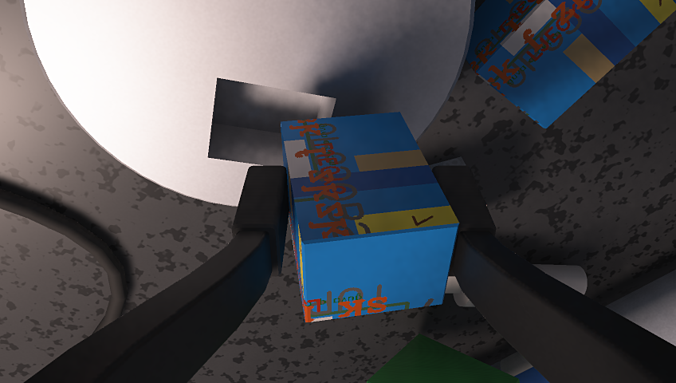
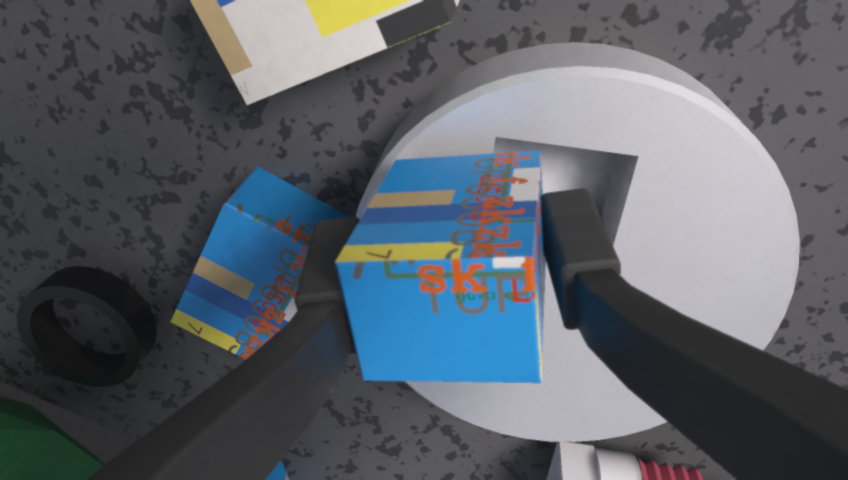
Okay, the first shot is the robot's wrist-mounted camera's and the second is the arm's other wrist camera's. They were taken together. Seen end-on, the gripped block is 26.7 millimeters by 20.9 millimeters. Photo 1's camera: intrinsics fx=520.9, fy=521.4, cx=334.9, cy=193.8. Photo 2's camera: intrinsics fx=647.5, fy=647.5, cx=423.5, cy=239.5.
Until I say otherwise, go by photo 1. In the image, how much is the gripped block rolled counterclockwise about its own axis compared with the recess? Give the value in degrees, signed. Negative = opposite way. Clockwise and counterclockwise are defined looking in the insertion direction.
14
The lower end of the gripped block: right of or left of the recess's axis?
right
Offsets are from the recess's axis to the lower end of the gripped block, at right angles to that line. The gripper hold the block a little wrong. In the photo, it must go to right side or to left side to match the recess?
Left side
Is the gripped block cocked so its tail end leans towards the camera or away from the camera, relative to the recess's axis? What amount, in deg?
1° away
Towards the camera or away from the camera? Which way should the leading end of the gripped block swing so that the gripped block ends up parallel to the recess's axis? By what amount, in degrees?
1° away
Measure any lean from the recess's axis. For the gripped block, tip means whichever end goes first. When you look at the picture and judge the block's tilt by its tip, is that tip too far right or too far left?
The tip is too far left.
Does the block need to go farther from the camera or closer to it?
Closer to the camera, by 4 mm.
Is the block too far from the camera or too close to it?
Too far from the camera, by 4 mm.
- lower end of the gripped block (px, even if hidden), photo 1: (340, 154)
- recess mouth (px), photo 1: (270, 128)
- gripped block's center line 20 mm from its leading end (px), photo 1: (357, 209)
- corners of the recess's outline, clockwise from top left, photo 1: (217, 77), (336, 98), (316, 172), (207, 157)
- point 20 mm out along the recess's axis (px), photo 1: (271, 177)
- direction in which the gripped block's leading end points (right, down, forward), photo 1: [-0.17, -0.62, 0.77]
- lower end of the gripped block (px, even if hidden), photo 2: (472, 205)
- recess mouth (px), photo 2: (555, 196)
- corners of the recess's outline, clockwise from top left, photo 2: (495, 136), (638, 155), (611, 252), (479, 233)
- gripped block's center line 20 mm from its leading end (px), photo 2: (458, 258)
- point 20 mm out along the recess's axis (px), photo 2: (562, 246)
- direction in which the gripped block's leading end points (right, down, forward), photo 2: [0.18, -0.48, 0.86]
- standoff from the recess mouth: 8 mm
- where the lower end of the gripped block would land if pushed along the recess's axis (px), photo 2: (474, 188)
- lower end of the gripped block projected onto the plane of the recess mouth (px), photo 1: (336, 136)
